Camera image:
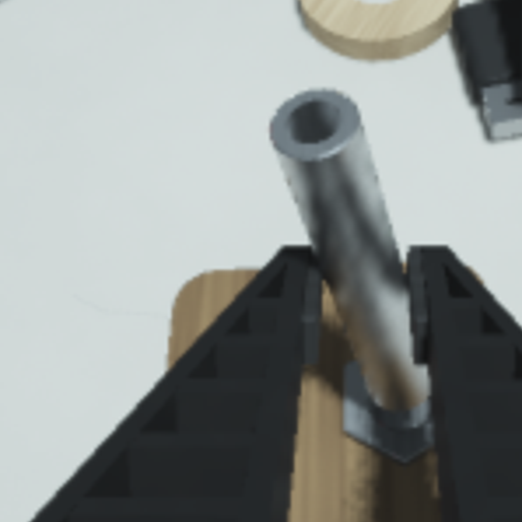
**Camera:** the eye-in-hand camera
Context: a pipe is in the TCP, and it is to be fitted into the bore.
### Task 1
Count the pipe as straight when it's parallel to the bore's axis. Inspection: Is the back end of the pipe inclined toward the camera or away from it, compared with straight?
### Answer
The back end is inclined 5° away from the camera.
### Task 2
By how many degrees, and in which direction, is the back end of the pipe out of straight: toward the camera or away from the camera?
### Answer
5°, away from the camera
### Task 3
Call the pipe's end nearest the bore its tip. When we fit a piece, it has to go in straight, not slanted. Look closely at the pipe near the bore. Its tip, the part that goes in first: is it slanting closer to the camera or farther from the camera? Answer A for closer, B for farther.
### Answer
A
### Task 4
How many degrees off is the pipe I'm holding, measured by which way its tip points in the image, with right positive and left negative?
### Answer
5°
